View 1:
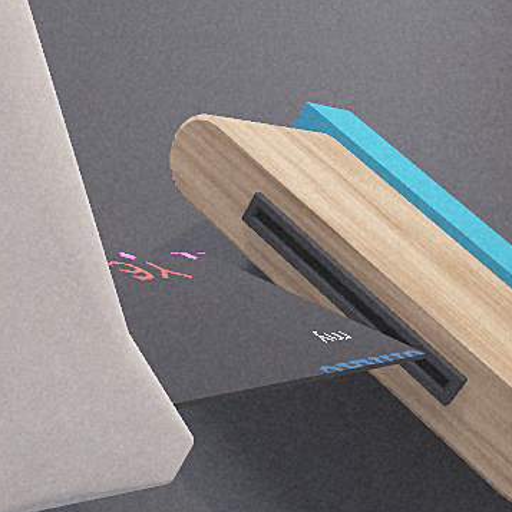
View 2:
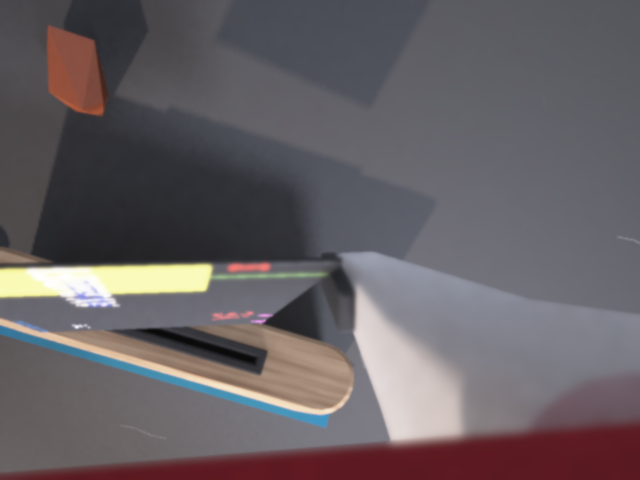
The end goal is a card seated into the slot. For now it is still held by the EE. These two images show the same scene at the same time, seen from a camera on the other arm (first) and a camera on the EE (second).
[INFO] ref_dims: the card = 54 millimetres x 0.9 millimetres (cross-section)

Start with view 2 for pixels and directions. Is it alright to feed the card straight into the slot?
No. Tilt the card's rear end 4° left, pivoting on its tip. Roll it 19° clockwise, as seen from its rear end. Then push it straight in.
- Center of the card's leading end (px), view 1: [307, 302]
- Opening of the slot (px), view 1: [346, 295]
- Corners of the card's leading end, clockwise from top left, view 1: [210, 255], [420, 350], [419, 355], [210, 259]
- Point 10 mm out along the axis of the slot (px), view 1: [318, 299]
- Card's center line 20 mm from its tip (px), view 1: [234, 307]
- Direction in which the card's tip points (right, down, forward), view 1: [0.50, -0.11, 0.86]
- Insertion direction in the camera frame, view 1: [0.45, -0.16, 0.88]
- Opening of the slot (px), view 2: [160, 332]
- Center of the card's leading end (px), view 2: [155, 326]
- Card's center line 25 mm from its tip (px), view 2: [151, 316]
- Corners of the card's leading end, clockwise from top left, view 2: [48, 328], [255, 320], [256, 323], [48, 332]
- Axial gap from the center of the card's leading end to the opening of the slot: 13.2 mm
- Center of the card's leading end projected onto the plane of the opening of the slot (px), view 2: [161, 331]
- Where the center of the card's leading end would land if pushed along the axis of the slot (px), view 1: [345, 296]

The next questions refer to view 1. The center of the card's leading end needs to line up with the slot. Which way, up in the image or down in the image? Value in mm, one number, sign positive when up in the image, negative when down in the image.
0.1
